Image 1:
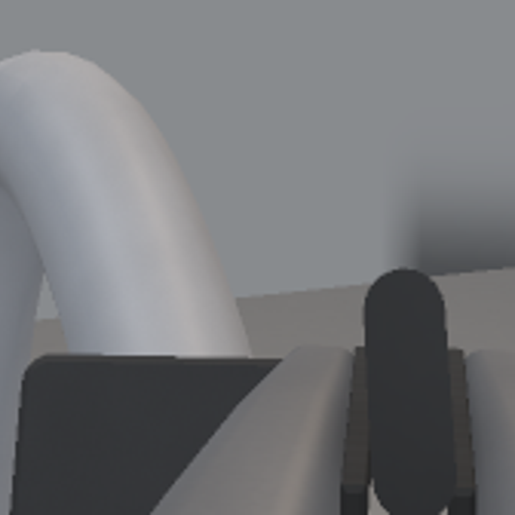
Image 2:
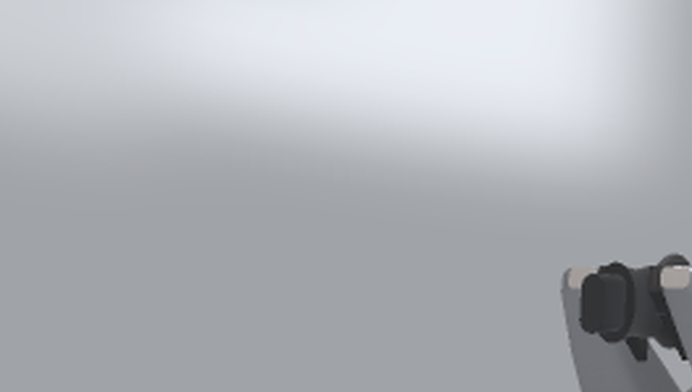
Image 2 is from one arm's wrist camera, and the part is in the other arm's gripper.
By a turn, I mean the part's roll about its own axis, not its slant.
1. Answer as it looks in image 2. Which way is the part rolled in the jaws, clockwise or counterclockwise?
Clockwise
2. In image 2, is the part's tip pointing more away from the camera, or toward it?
Toward
